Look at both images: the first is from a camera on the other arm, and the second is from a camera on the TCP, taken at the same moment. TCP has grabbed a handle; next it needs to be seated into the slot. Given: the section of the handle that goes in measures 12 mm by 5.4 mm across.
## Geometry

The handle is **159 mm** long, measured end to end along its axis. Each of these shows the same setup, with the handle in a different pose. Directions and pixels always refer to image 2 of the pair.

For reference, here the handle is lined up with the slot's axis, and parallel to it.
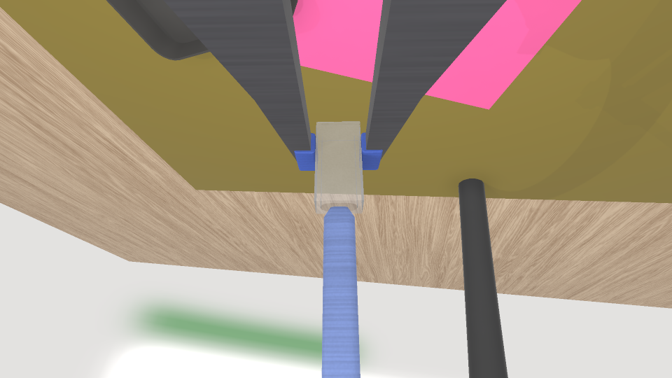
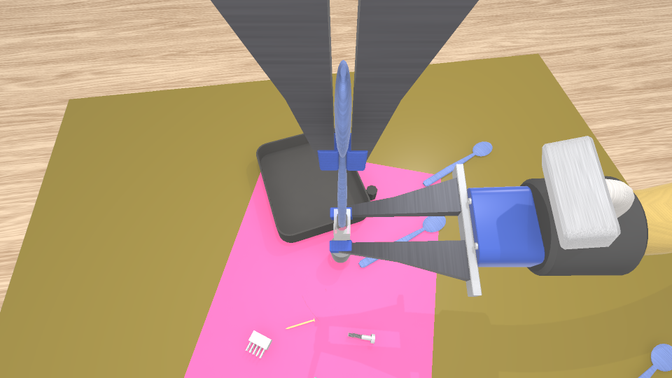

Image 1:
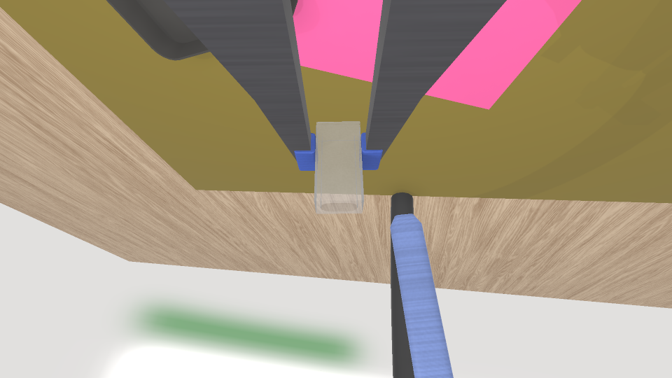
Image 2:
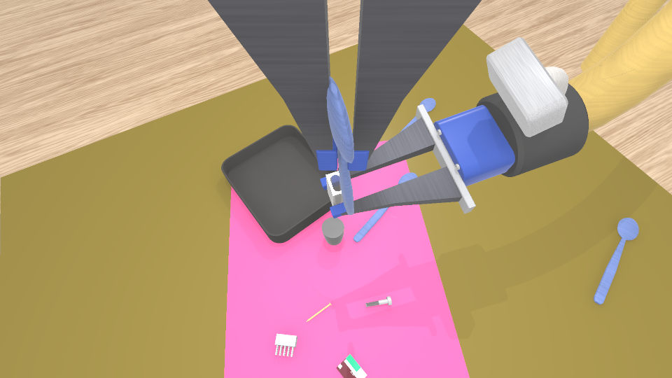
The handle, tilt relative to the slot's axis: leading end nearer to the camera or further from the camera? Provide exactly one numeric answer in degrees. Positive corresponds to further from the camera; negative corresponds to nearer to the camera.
+6
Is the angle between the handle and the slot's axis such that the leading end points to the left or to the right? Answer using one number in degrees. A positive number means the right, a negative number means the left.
+3
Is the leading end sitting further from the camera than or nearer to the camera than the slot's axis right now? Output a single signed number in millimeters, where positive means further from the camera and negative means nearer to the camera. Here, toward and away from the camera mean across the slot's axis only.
-22.8
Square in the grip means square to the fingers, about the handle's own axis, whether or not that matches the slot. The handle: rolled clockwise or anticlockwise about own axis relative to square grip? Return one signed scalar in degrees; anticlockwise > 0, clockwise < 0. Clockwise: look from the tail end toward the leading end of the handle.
+20
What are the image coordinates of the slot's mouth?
(336, 182)

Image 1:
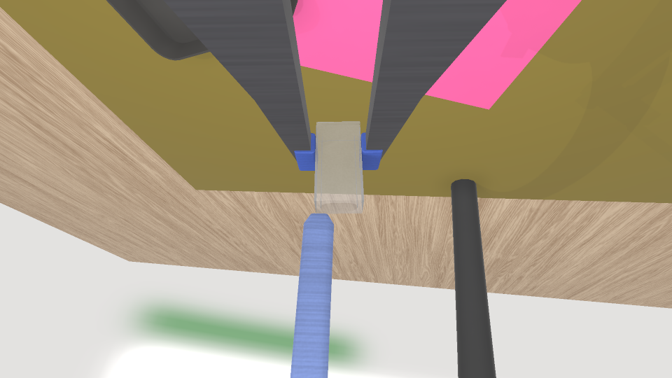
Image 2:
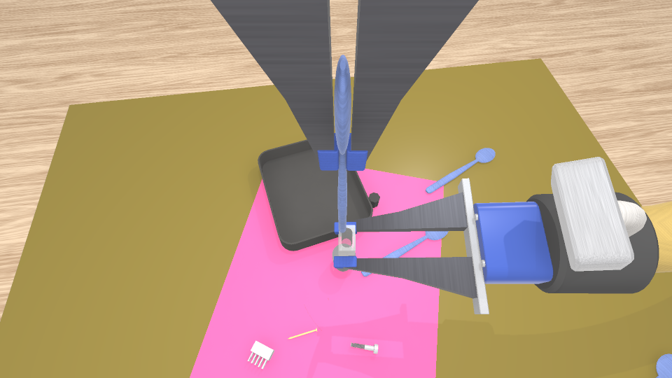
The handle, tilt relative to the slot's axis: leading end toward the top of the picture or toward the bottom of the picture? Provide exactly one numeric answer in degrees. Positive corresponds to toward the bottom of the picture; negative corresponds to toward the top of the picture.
+2
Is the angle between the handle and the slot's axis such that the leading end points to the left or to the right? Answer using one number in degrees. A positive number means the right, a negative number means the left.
0
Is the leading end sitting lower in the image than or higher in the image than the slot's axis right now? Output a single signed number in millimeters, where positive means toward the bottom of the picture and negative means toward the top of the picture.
-7.9
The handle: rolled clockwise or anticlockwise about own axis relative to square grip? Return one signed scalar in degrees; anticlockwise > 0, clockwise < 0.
0
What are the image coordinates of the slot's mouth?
(347, 237)
